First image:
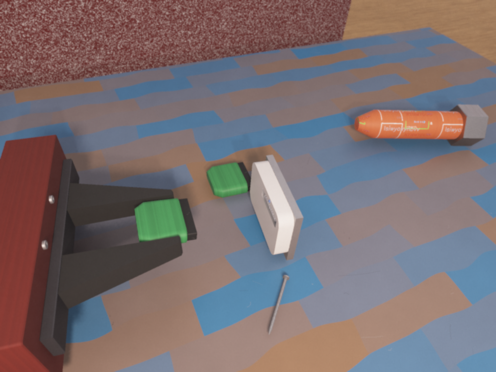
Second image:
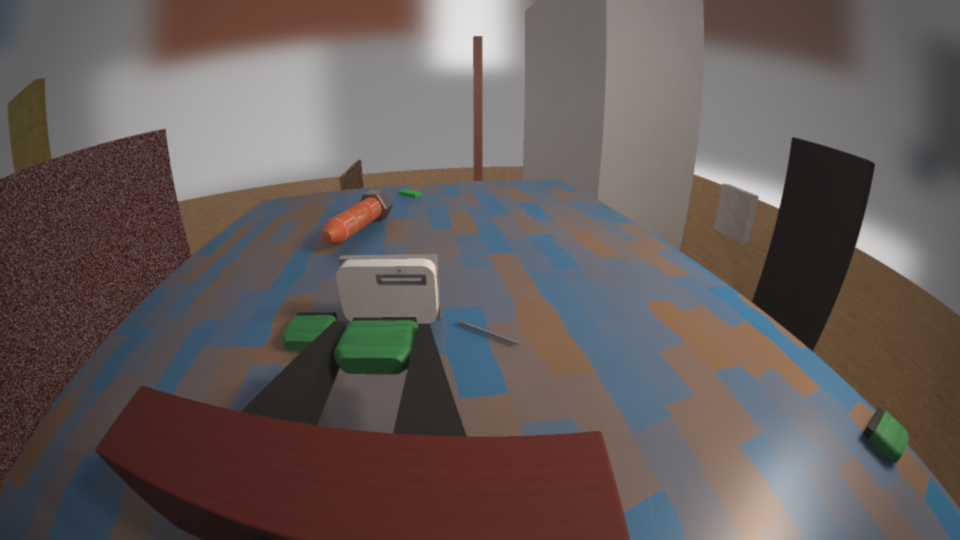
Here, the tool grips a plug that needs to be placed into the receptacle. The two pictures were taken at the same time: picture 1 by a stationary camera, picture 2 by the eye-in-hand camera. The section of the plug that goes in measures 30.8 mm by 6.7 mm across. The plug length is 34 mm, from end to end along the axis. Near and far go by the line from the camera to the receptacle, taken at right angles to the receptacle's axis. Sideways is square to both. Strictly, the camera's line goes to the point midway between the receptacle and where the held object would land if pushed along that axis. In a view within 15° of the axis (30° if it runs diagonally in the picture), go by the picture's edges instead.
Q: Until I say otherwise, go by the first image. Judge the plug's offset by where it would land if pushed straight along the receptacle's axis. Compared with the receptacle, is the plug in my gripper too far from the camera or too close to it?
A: It's too close to the camera.

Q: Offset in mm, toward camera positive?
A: 5.7 mm

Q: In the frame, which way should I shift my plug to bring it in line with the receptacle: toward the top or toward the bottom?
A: bottom

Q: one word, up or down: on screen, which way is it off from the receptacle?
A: up

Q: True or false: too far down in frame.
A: False

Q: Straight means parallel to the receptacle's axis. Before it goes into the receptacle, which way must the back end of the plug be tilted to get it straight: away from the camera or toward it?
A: The back end must be tilted 6° away from the camera.

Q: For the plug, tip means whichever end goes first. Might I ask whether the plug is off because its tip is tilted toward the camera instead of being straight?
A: No

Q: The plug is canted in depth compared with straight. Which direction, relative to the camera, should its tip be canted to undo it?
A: Toward the camera
